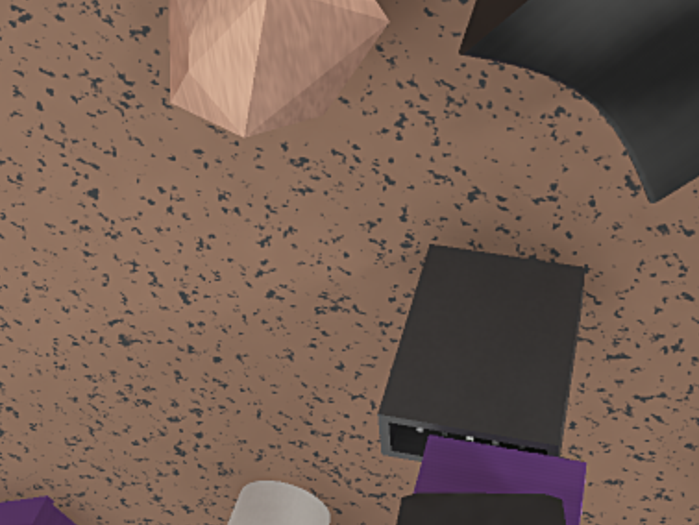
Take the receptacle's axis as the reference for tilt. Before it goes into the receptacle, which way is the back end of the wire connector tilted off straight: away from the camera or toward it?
The back end is tilted 4.0° toward the camera.
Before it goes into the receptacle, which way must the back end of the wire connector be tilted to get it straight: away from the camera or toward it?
The back end must be tilted 4.0° away from the camera.
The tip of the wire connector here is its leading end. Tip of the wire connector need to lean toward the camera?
Yes
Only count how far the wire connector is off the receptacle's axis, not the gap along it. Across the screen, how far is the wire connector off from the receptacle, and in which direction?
4.7 mm to the right
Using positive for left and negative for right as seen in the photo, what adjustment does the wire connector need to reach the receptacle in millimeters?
+4.7 mm
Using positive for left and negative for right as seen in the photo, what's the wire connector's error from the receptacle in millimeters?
-4.7 mm
